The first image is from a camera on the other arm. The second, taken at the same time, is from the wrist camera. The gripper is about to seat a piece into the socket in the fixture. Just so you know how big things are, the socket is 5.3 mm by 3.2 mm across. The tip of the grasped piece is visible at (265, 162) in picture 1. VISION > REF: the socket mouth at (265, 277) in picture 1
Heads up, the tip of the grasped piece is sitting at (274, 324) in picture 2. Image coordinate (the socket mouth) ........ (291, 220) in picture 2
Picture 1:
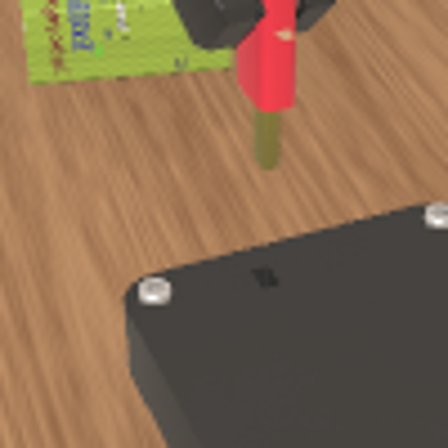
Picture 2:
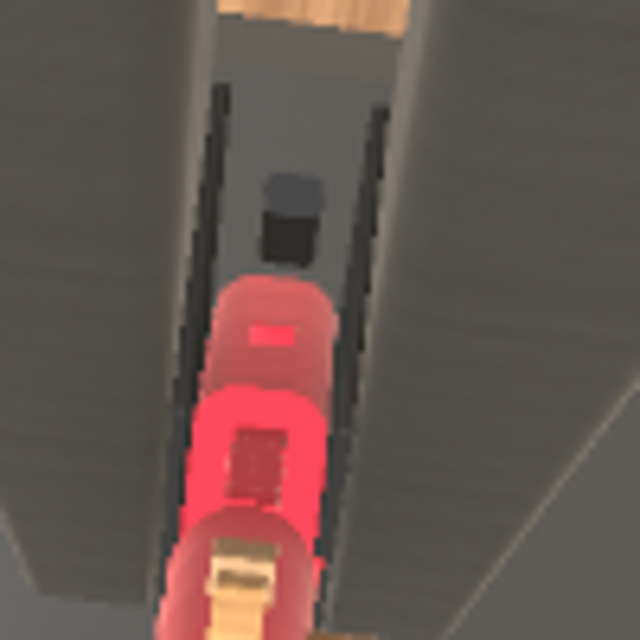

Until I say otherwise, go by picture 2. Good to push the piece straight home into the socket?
Yes. It's lined up and straight, so push it straight in.

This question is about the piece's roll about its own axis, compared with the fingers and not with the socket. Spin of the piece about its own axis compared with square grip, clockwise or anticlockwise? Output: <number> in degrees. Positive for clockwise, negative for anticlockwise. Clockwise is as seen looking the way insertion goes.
0

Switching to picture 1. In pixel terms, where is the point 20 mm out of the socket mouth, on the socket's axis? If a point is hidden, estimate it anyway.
(266, 176)

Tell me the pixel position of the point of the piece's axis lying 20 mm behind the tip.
(266, 44)

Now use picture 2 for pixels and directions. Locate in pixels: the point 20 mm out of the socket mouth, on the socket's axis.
(281, 309)

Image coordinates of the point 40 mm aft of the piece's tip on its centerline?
(243, 571)

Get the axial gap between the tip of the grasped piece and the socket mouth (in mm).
23 mm

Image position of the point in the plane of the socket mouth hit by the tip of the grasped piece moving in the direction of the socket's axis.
(287, 222)

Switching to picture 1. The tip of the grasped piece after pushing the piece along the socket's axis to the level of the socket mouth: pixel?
(264, 278)
